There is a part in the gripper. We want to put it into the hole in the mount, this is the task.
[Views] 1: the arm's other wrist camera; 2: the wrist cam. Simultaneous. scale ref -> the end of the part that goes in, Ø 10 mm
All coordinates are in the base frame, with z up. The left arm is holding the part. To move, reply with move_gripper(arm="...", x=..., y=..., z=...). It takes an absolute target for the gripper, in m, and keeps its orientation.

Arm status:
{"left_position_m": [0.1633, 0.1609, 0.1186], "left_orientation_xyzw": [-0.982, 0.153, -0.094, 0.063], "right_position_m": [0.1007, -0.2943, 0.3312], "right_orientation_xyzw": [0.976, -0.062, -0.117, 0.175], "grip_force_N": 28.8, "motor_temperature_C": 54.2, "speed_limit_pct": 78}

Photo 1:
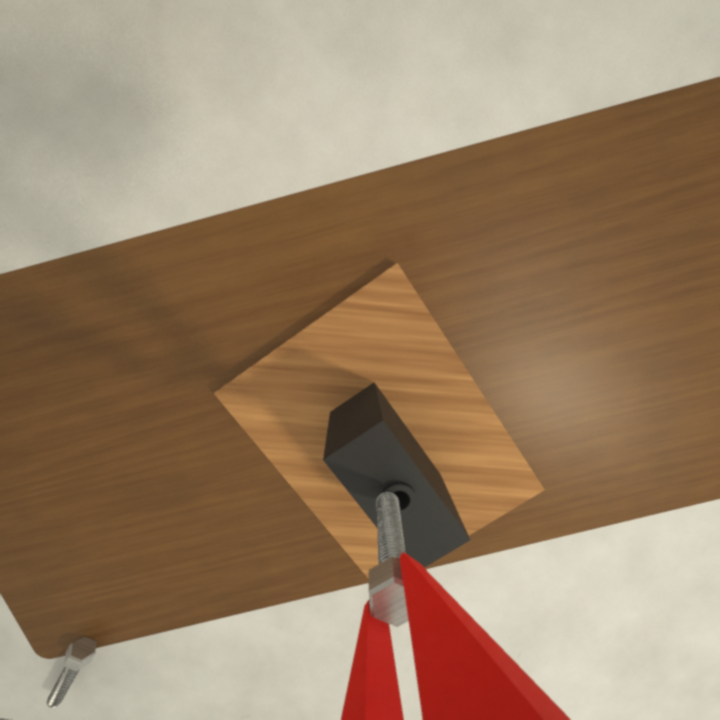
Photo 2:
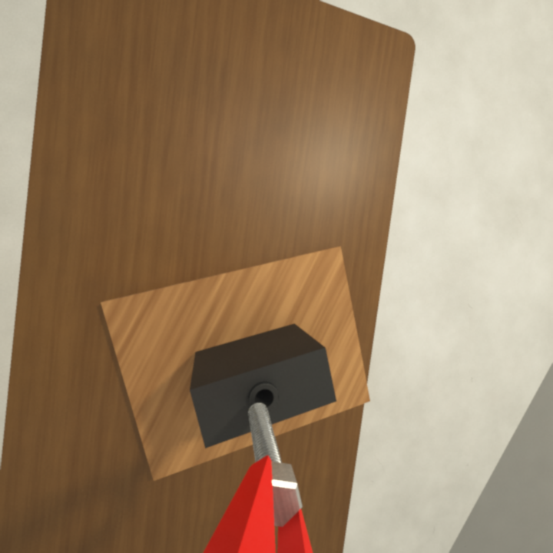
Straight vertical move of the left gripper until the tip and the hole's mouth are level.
move_gripper(arm="left", x=0.1633, y=0.1609, z=0.1149)
